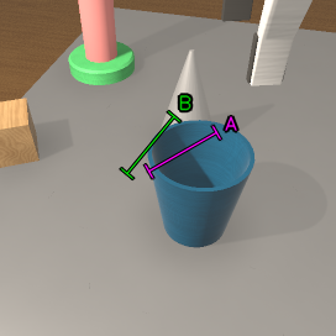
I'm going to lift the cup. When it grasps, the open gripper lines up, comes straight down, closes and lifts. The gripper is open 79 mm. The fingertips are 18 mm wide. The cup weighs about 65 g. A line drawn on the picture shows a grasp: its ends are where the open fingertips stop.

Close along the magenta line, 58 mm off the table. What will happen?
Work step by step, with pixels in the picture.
Open fingertips: (148, 171) and (216, 132)
Way in: a finger hits the cup at (151, 155).
Answer: A finger hits the cup on the way in.
